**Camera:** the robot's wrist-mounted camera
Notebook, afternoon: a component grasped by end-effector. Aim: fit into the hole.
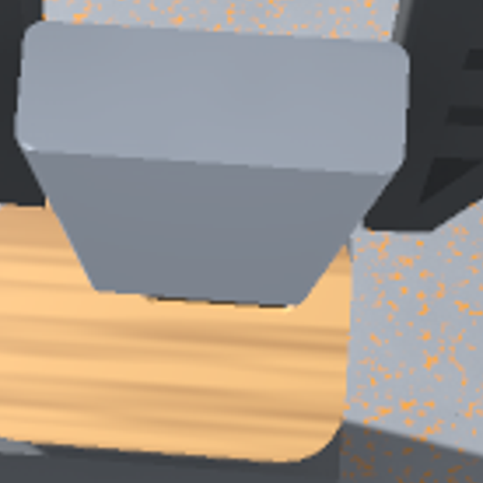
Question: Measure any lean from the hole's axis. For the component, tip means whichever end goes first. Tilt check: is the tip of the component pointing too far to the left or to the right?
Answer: left
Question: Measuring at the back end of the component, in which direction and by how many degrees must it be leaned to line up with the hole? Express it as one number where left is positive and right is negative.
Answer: +2.1°
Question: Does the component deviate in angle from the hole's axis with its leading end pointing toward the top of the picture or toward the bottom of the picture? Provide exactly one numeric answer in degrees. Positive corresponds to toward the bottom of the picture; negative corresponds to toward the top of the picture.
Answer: -0.6
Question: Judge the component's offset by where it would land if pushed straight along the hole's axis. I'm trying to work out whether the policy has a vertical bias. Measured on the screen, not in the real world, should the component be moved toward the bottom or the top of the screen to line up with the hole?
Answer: Top
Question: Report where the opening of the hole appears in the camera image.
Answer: (220, 278)
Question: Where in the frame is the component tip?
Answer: (199, 261)
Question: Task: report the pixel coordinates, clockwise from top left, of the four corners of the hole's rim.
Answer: (152, 249), (292, 258), (289, 308), (148, 298)
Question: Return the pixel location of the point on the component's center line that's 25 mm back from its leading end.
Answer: (202, 219)
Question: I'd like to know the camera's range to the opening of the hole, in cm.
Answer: 22.6 cm
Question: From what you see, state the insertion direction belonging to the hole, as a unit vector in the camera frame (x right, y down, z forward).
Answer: [0.09, 0.15, 0.98]
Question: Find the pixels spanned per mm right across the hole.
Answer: 5.8
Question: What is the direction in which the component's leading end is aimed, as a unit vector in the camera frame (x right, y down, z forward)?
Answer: [0.05, 0.14, 0.99]
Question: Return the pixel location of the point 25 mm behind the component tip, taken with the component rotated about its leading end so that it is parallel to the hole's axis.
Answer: (192, 216)
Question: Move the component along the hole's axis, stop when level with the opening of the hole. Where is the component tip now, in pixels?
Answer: (211, 338)
